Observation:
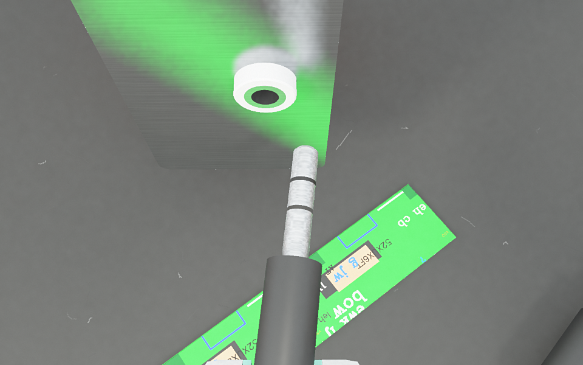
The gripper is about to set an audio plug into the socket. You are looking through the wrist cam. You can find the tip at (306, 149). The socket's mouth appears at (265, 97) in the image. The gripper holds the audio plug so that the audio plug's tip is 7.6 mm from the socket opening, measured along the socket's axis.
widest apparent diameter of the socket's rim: 28 px
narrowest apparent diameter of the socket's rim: 15 px
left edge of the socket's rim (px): (251, 97)
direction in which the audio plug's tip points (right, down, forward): [0.10, -0.92, 0.39]
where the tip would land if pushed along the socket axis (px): (306, 123)
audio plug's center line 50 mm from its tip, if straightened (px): (309, 352)
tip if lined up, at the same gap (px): (264, 125)
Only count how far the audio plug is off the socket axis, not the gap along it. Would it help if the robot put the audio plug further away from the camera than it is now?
No
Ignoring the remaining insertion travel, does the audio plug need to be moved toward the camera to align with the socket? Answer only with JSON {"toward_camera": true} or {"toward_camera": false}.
{"toward_camera": true}
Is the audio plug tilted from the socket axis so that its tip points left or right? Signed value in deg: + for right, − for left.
6
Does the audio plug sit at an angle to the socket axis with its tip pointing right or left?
right
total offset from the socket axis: 1.62 cm
